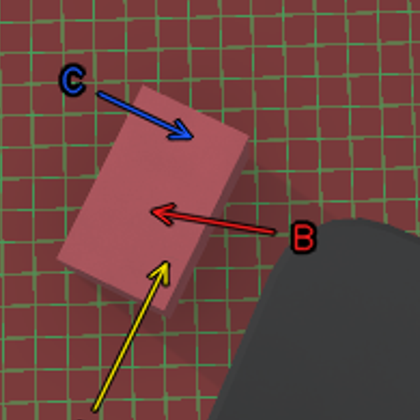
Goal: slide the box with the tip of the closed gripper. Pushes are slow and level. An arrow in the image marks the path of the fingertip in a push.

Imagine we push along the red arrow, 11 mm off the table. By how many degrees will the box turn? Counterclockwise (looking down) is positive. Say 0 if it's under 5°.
0

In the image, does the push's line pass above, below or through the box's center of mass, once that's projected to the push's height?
Through it

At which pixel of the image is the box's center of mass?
(156, 205)

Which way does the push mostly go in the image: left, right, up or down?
left
